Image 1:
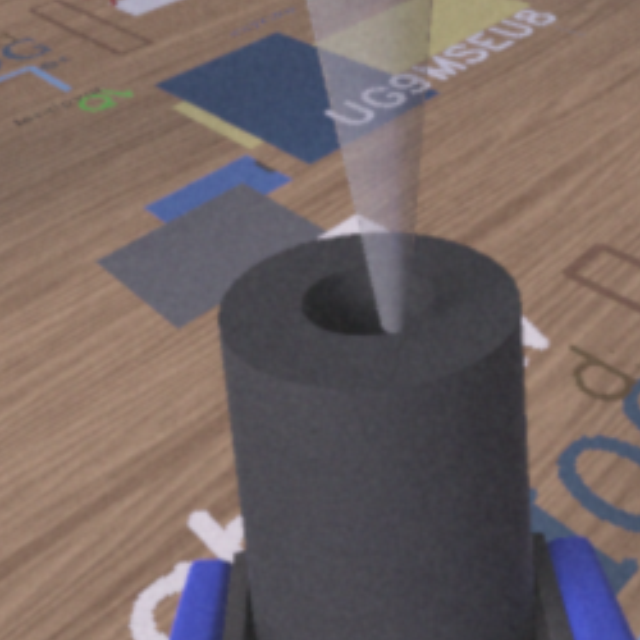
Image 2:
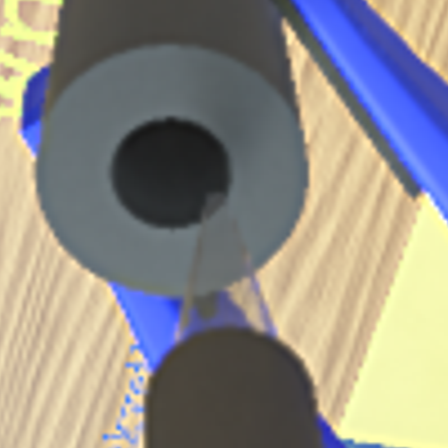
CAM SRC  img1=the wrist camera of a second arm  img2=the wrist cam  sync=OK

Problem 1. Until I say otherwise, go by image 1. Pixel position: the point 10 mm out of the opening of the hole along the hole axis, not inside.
(358, 181)
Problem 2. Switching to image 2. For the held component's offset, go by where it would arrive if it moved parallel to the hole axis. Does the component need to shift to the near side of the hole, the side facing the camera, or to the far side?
near
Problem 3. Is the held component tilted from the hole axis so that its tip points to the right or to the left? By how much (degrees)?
0°
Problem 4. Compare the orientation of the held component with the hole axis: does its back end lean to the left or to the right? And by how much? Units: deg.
0°
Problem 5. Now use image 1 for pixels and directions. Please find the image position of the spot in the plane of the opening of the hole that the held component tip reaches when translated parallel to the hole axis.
(395, 327)
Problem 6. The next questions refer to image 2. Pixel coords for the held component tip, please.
(217, 202)
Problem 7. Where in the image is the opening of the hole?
(171, 173)
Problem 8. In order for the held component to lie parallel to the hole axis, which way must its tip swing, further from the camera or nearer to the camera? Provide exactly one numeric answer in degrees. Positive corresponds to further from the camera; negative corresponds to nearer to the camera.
0
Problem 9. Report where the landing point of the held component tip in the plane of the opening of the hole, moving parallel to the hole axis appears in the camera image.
(217, 201)
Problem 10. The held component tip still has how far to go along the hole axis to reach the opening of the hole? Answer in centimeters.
0.0 cm
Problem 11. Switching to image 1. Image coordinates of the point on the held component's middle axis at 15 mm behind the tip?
(380, 135)
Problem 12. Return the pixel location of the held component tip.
(394, 325)
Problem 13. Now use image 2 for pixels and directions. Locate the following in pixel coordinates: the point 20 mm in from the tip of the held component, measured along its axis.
(225, 330)
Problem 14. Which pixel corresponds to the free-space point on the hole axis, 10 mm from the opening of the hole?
(171, 231)
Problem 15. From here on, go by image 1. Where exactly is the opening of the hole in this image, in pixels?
(367, 298)
